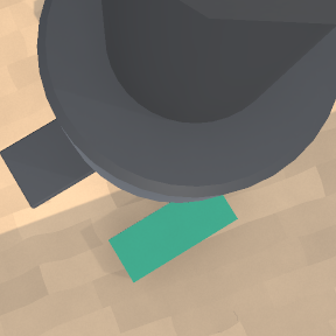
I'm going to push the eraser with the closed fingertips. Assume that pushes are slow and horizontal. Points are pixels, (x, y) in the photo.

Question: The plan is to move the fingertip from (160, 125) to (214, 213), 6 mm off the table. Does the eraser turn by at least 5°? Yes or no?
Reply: Yes
